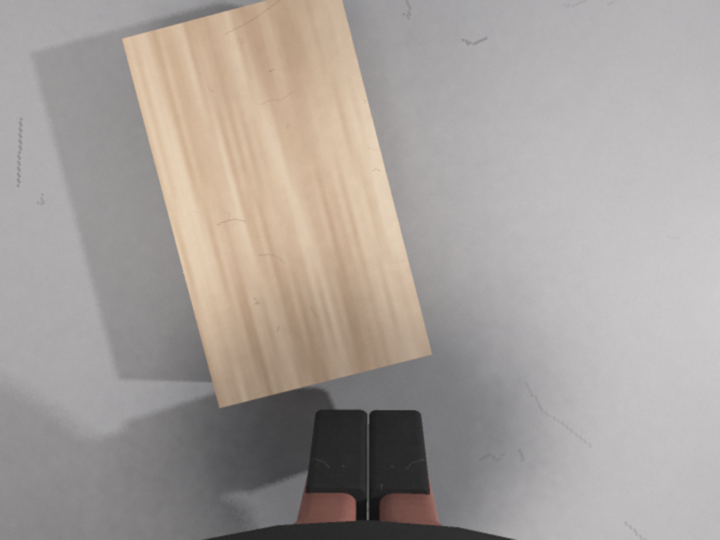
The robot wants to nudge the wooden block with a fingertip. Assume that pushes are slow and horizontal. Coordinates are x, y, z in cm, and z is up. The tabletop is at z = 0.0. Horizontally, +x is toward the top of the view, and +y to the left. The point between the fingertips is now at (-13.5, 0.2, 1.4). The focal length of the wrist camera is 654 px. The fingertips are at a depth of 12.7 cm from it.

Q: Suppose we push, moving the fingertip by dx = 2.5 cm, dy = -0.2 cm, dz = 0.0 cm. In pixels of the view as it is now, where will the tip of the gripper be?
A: (377, 313)

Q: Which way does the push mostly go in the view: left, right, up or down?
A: up

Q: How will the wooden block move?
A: It slides, and turns counterclockwise by about 10° (seen from above).
